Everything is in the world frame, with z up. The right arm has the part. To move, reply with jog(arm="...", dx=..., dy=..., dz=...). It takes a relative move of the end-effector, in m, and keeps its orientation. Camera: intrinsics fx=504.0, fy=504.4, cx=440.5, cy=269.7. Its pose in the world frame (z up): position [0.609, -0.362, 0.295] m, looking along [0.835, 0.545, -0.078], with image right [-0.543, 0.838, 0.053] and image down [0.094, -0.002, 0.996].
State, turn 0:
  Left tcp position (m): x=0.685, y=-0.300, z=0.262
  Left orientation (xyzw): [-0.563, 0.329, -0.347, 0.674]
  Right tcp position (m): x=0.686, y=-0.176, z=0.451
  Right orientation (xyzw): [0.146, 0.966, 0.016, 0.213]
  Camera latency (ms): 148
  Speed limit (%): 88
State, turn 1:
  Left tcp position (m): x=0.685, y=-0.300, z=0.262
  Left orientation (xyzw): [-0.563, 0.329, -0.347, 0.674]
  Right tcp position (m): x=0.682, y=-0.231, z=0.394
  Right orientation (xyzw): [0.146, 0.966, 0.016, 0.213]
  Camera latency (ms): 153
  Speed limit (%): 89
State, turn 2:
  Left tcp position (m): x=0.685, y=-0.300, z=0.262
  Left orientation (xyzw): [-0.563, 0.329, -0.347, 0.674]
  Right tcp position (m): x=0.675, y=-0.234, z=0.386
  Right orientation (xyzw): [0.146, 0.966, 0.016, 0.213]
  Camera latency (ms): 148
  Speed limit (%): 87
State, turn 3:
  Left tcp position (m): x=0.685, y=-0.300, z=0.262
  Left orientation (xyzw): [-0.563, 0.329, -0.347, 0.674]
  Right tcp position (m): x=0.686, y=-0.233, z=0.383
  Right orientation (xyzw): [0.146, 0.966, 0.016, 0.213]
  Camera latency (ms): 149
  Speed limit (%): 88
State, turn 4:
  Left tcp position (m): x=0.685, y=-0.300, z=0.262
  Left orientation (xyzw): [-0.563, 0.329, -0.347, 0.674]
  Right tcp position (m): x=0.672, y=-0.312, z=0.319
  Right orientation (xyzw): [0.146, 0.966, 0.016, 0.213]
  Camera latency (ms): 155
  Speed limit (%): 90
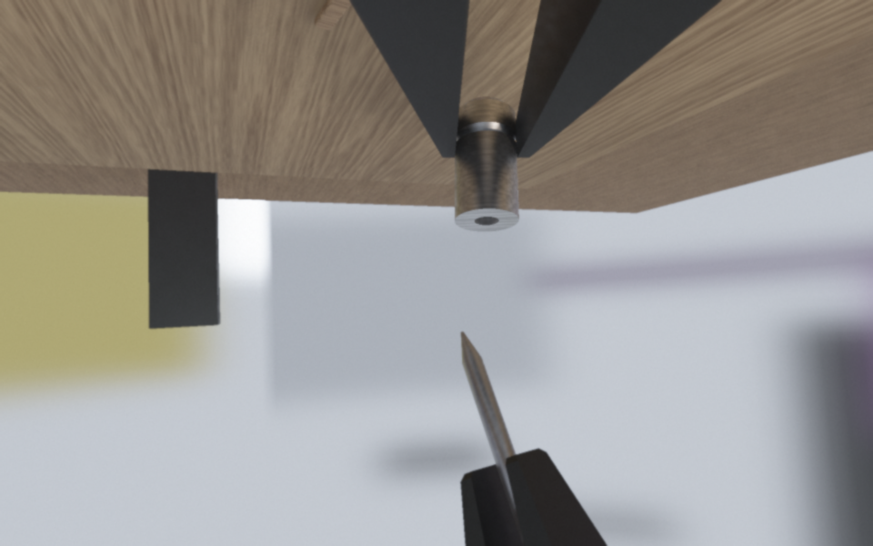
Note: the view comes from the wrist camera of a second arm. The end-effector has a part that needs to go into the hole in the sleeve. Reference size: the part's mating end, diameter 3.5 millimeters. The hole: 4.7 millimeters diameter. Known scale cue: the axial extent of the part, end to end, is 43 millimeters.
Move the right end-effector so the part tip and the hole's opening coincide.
jog(arm="right", dx=0.002, dy=0.009, dz=-0.020)
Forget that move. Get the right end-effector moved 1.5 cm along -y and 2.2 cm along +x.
jog(arm="right", dx=0.022, dy=-0.015, dz=0.000)
